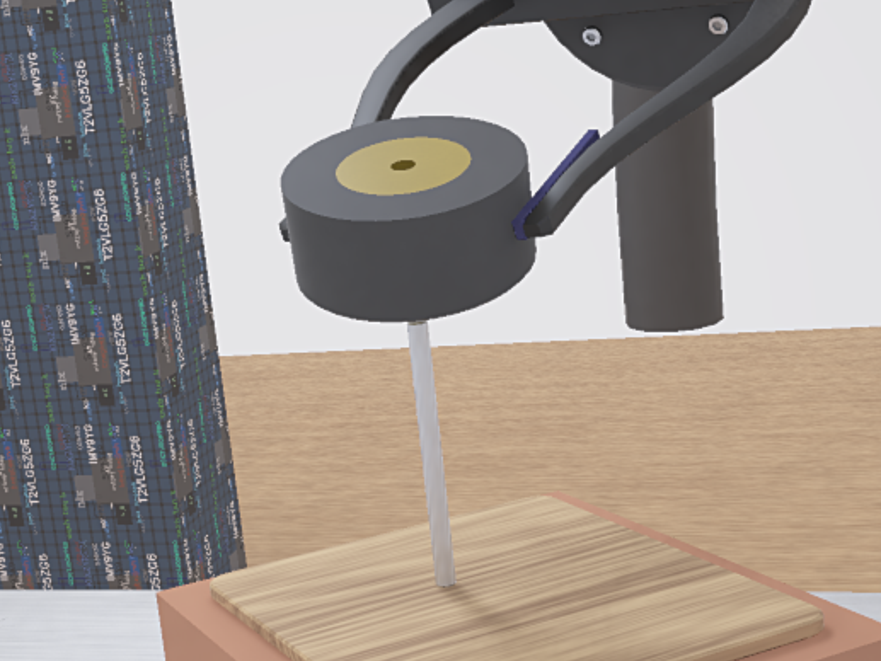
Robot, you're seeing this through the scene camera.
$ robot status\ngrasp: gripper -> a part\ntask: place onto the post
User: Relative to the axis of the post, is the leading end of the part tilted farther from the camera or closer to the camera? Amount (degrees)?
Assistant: farther, 18 degrees
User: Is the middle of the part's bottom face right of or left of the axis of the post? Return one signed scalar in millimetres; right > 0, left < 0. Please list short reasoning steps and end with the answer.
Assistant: Leading end at [416, 265], post at [417, 320]
Gap along the axis ≈ 11.5 mm
Pushed straight on, it lands at [422, 321]
Its miss has a component of 5.1 px right
Scale that way ≈ 4.97 px/mm
Offset = 5.1 / 4.97 = 1.0 mm
Answer: 1.0
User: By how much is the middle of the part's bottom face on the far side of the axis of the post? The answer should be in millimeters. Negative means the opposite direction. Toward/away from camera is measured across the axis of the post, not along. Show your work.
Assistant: Leading end at [416, 265], post at [417, 320]
Gap along the axis ≈ 11.5 mm
Pushed straight on, it lands at [422, 321]
Its miss has a component of 0.8 px closer to the camera
Scale that way ≈ 0.95 px/mm
Offset = 0.8 / 0.95 = 0.8 mm
Answer: -0.8
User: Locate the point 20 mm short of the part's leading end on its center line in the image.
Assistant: [404, 174]
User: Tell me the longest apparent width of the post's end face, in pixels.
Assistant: 21 px
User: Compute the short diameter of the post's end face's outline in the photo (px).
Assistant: 4 px
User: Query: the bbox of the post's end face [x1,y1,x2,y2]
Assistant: [406, 318, 427, 323]
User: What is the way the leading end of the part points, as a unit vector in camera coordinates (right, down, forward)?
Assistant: [0.13, 0.86, 0.49]
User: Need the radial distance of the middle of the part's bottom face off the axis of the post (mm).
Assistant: 1.3 mm
